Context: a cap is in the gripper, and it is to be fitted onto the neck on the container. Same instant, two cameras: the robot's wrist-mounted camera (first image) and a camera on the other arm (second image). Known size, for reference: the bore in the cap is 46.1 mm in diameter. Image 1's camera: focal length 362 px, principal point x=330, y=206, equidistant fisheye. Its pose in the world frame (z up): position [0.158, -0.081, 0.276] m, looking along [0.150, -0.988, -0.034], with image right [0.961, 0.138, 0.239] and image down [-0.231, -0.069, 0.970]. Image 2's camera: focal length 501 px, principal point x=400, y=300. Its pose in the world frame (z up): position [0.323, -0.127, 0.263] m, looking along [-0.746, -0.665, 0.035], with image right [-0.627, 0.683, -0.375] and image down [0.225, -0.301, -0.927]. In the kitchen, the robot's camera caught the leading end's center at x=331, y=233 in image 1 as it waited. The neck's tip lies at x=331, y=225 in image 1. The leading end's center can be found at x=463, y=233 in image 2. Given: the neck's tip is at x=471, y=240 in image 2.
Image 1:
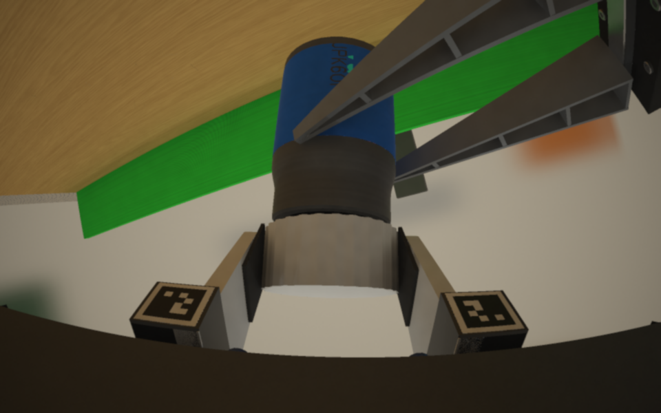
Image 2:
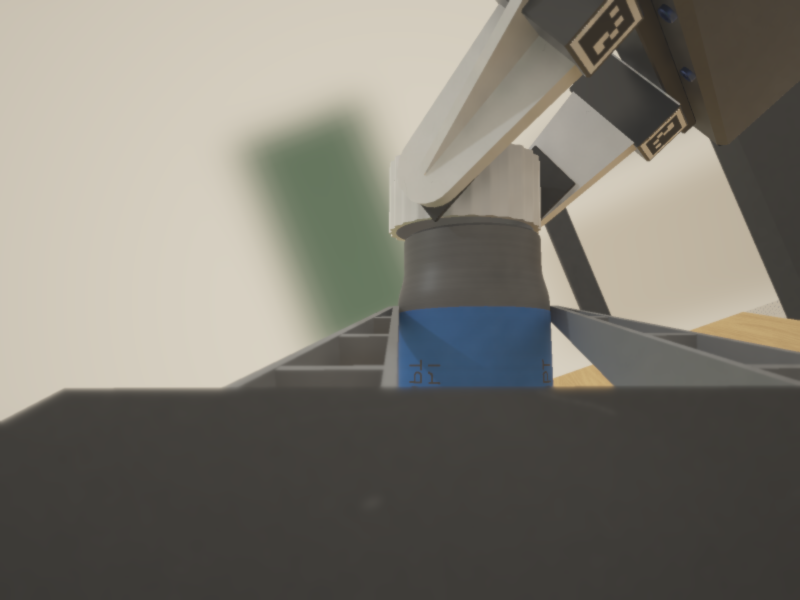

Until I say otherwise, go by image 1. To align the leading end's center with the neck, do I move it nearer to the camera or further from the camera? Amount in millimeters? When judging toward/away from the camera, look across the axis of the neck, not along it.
nearer, 2.7 mm
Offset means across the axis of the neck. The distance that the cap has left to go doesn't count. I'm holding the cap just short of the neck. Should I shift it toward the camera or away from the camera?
I should shift it toward the camera.
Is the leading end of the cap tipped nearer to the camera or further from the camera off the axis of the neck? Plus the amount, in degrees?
further, 2°
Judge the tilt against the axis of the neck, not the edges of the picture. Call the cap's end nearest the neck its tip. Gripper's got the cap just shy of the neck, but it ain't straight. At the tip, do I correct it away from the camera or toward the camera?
Toward
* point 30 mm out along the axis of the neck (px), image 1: x=327, y=304
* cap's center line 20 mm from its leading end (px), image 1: x=330, y=285
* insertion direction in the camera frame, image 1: [0.05, -0.95, 0.29]
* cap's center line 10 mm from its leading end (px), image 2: x=463, y=204
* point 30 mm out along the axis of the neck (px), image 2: x=469, y=154
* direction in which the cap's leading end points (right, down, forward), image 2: [-0.01, 1.00, -0.08]
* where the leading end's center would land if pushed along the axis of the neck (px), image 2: x=463, y=241
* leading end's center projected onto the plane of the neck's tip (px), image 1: x=331, y=226
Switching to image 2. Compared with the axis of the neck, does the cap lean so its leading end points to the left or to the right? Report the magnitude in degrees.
left, 1°
